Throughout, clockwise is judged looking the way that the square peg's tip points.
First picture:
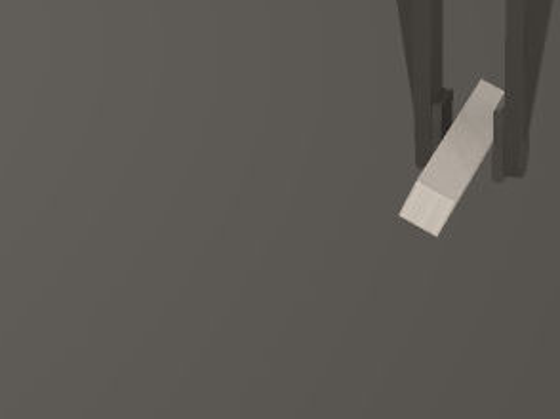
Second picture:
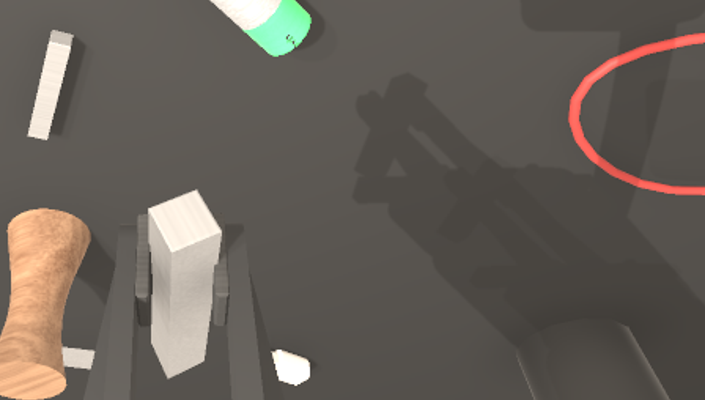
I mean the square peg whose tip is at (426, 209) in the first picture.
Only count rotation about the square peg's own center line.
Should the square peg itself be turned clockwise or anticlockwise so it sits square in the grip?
clockwise
